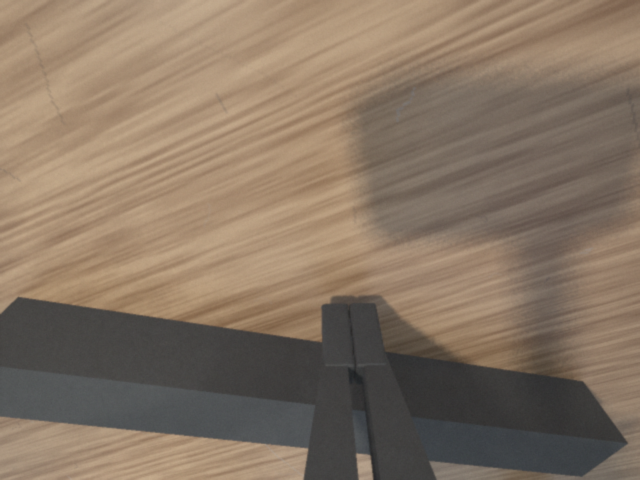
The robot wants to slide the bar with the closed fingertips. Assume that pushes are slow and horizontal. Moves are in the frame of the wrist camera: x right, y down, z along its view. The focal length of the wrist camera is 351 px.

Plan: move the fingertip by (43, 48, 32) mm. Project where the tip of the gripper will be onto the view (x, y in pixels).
(444, 409)

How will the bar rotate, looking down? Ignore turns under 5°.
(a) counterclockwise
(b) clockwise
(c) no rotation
b

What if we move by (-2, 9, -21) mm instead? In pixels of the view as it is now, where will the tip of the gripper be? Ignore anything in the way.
(348, 361)
